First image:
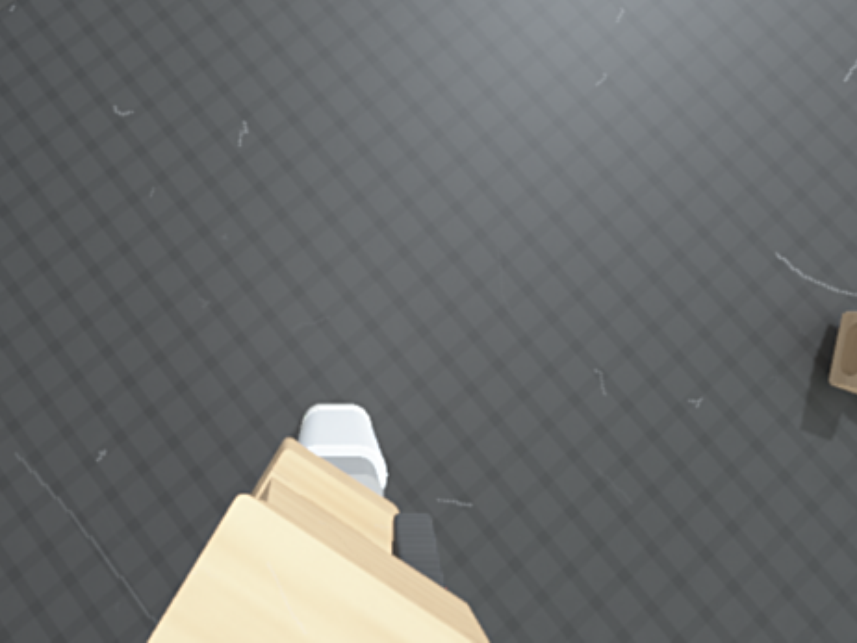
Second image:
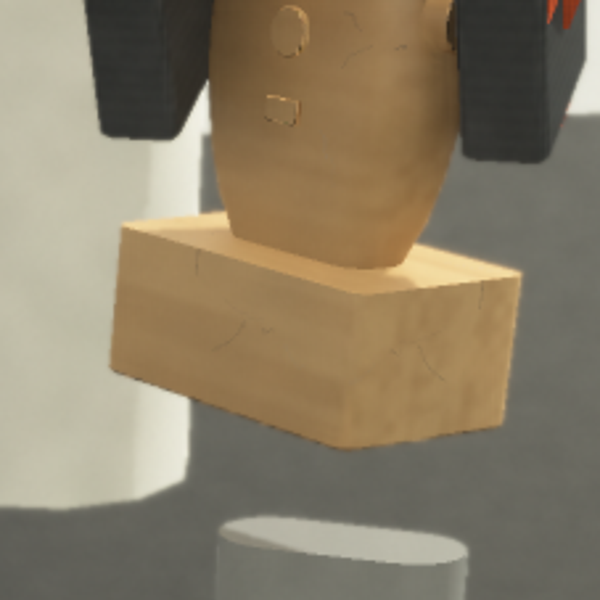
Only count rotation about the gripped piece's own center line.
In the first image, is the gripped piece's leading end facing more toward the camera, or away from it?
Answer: Away
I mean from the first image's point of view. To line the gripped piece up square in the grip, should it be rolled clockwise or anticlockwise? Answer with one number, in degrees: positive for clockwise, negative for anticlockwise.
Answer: -31.5
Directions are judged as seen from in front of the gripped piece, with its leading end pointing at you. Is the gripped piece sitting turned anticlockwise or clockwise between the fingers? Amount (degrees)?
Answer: 31.5 degrees anticlockwise
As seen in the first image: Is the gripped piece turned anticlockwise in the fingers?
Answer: No
